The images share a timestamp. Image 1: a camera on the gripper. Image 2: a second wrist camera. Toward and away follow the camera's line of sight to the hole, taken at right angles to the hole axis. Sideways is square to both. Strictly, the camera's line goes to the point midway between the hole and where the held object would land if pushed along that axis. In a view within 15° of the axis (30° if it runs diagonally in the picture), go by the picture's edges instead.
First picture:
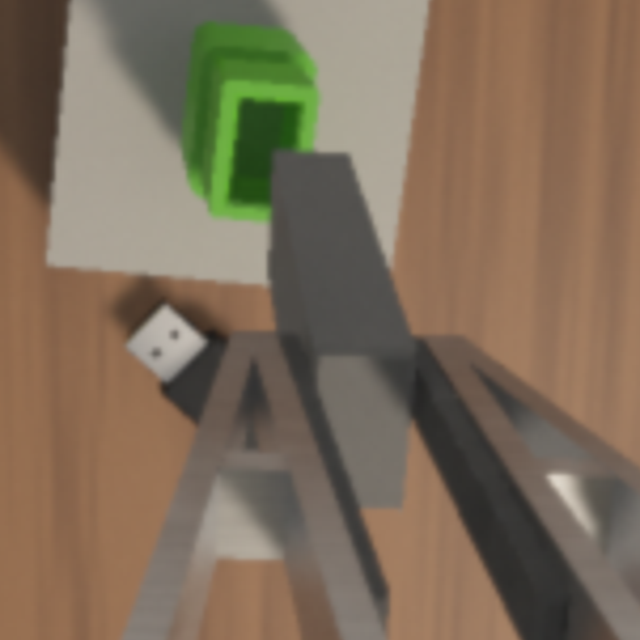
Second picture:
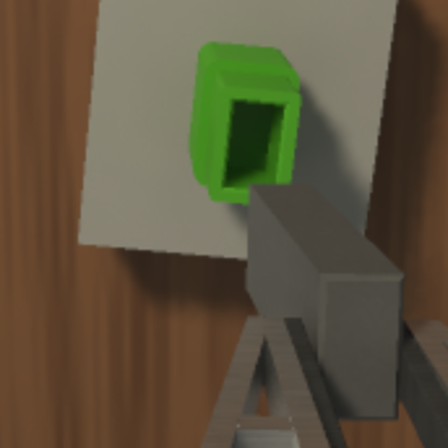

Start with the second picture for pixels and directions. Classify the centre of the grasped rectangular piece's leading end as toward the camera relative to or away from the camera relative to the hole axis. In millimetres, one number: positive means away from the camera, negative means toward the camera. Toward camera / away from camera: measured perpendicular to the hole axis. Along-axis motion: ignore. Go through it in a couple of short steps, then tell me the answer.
The second picture: leading end at [277, 235], hole at [254, 147]
The first picture: leading end at [306, 210], hole at [264, 153]
Let g be the gap along the axis, d the offset away from the second picture's camera, and s the offset to the right in the second picture
s ≈ -1.8 mm
In the second picture it looks 13.2 mm out along the axis: 0.27 g + 0.96 d + 0.02 s = 13.2
In the first picture it looks 8.4 mm out along the axis: 0.29 g - 0.96 d - 0.04 s = 8.4
Solving: g = 38.5 mm, d = 3.0 mm
Final answer: 3.0
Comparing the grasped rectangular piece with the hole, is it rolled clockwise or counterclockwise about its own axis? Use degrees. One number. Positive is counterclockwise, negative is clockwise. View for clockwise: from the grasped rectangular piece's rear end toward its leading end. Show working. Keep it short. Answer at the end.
Across its leading end, its midline runs from [251, 235] to [303, 235]
Matched to the hole, that would run from [251, 233] to [302, 237]
So it's rolled about 4° counterclockwise
Final answer: 4
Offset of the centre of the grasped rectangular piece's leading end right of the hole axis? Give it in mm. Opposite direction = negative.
-1.8
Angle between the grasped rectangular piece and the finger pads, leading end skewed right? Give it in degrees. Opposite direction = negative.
-3
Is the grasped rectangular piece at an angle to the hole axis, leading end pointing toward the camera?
No
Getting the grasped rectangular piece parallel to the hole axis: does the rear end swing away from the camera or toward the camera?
Away
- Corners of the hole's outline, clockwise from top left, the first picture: [239, 98], [301, 103], [288, 207], [227, 202]
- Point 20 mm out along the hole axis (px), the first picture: [281, 193]
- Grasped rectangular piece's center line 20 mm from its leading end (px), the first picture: [324, 283]
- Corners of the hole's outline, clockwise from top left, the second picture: [234, 101], [285, 106], [274, 192], [224, 188]
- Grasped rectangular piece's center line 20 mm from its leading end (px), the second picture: [304, 272]
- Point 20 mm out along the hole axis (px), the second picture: [267, 178]
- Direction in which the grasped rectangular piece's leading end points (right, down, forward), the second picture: [-0.05, -0.10, 0.99]
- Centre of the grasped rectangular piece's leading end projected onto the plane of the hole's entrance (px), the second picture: [251, 166]
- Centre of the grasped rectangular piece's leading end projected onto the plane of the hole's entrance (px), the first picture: [268, 130]
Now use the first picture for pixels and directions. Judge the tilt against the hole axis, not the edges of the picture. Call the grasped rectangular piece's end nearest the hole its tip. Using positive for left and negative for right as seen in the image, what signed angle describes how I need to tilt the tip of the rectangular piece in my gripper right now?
5°
